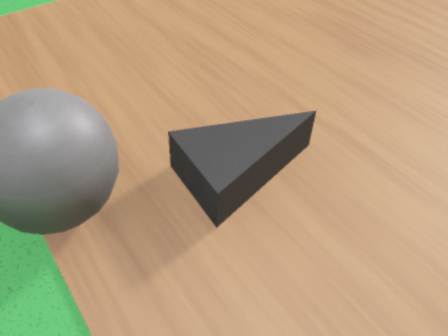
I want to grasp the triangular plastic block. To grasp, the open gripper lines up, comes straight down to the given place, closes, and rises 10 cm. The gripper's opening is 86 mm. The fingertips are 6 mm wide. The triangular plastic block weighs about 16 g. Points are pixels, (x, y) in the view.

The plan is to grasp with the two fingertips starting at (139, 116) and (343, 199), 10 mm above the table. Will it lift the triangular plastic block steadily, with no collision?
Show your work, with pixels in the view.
Way in: clear.
The fingers overlap it by 8 mm from their tips.
Width at the pads: 29 mm
Once gripped, the pads press on it about 20° from head-on.
Weight: about 16 g
Center of mass: (234, 160), 3 mm horizontally from the middle of where it's gripped
The pads can hold that.
Answer: Yes.
